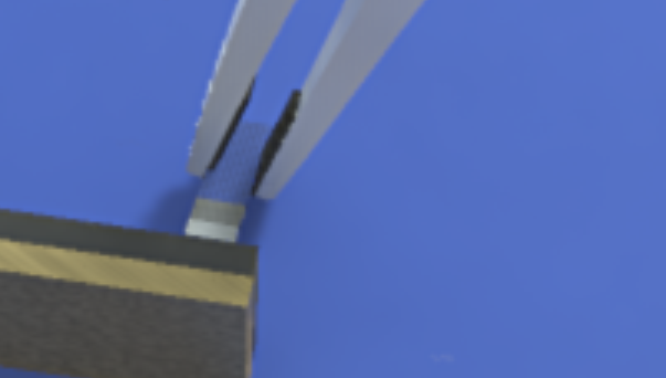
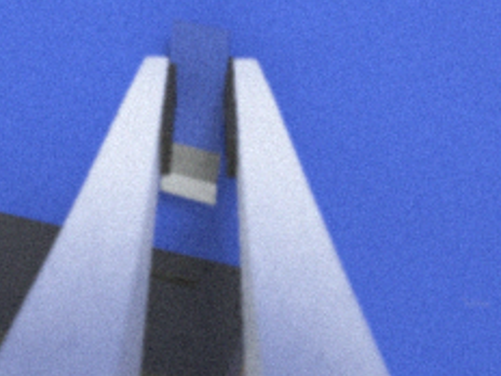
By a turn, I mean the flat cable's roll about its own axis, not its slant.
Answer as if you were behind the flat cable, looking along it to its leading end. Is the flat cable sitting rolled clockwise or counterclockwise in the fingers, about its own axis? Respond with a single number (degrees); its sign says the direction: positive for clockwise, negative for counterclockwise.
+19
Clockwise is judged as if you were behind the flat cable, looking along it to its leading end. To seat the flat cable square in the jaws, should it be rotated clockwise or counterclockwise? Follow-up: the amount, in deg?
counterclockwise, 19°
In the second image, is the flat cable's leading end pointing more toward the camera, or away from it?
away
